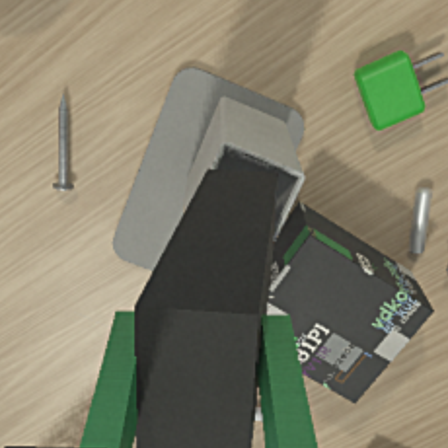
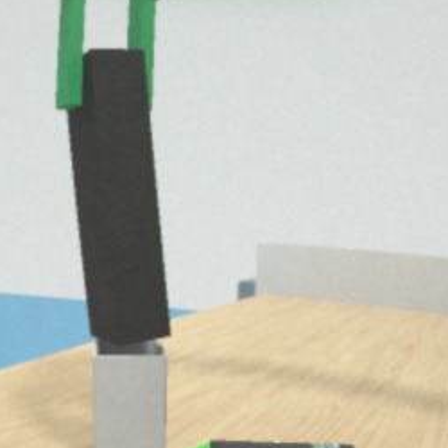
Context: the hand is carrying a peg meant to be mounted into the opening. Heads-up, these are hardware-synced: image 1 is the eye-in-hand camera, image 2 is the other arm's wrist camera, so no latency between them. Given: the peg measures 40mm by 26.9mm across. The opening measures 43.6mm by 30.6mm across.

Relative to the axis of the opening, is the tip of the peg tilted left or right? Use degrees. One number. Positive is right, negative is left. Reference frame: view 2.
7
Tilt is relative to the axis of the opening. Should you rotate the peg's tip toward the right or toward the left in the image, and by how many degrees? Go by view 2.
Toward the left, 7°
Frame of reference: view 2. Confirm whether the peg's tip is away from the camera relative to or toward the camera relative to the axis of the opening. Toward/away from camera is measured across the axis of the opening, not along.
Toward
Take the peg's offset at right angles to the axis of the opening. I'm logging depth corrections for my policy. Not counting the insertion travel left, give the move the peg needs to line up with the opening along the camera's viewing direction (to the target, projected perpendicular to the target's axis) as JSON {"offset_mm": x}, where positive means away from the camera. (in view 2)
{"offset_mm": 1.5}
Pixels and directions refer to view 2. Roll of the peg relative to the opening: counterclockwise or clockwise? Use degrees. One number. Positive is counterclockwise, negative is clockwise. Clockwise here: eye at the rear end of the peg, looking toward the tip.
21
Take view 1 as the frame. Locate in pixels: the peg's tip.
(240, 221)
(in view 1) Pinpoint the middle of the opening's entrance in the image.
(240, 213)
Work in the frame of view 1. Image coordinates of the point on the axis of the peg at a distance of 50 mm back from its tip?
(228, 263)
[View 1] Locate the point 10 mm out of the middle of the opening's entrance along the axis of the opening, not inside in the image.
(240, 221)
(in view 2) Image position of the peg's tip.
(129, 336)
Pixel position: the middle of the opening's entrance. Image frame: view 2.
(128, 345)
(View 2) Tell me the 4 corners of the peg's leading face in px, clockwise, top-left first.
(90, 336), (137, 327), (171, 336), (119, 346)
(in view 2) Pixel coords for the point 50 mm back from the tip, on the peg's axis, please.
(118, 235)
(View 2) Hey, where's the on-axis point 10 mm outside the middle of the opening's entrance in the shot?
(128, 326)
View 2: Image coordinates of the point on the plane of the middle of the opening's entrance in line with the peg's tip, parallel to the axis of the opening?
(129, 346)
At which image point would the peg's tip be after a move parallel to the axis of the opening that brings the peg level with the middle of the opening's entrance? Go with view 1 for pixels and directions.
(240, 217)
